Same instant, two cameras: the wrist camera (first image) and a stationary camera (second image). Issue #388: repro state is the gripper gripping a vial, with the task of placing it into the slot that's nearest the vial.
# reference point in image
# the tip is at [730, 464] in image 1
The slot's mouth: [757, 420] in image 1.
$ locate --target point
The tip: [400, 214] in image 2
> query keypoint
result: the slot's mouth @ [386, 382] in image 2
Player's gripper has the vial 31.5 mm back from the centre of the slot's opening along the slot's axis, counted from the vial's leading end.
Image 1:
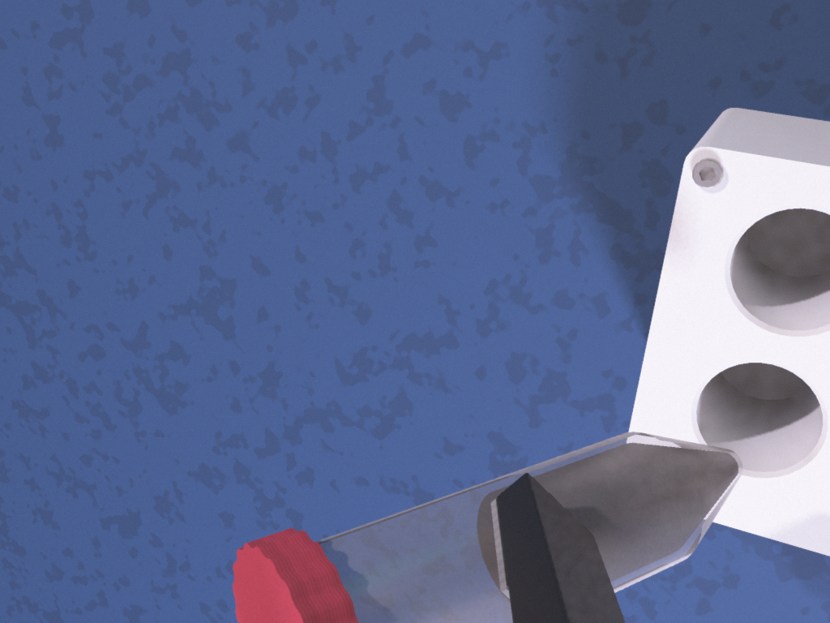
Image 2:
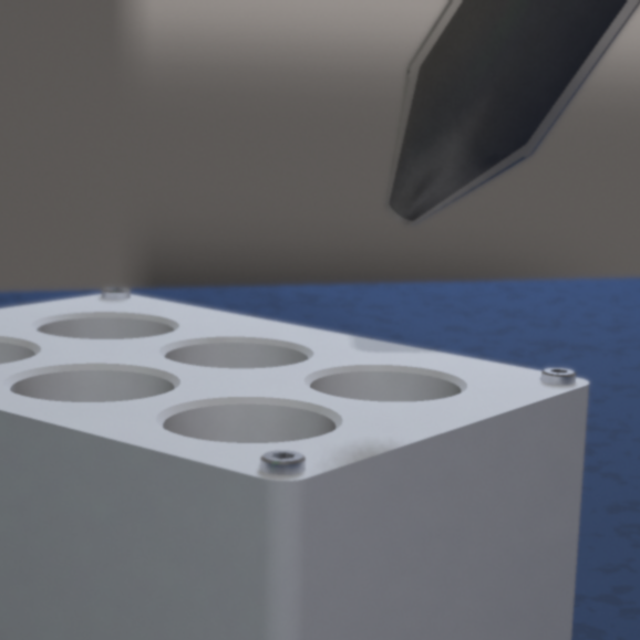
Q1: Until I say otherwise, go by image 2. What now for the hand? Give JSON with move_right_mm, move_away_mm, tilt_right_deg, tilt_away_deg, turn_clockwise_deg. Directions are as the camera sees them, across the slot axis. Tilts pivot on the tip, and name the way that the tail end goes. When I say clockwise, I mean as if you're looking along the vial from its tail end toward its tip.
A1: {"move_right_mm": -1.5, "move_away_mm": 5.0, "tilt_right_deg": -30, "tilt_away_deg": 19, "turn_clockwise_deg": 0}
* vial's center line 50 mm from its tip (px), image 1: [540, 541]
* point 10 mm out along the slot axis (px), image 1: [754, 438]
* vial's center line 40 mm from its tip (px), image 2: [528, 25]
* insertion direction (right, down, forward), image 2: [-0.05, 0.97, 0.25]
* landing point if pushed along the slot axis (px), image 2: [394, 388]
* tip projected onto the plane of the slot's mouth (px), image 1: [742, 403]

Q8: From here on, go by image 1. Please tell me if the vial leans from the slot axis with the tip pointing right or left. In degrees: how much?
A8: right, 34°

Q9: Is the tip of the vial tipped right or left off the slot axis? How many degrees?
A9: right, 34°
